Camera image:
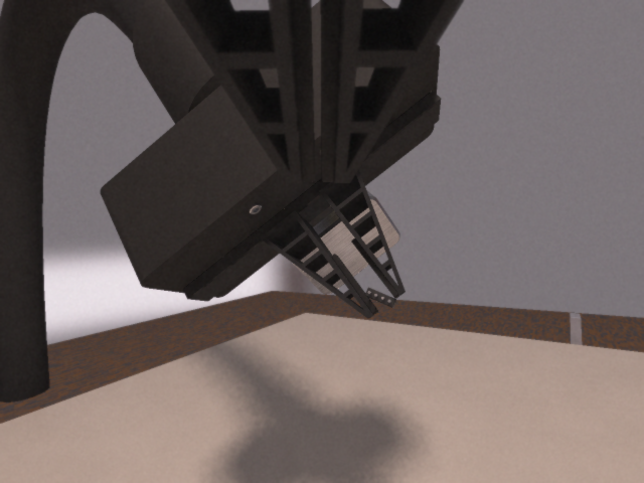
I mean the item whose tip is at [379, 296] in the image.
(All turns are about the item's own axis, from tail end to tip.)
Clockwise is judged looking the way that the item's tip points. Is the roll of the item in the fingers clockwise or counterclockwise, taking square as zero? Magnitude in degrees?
30° clockwise
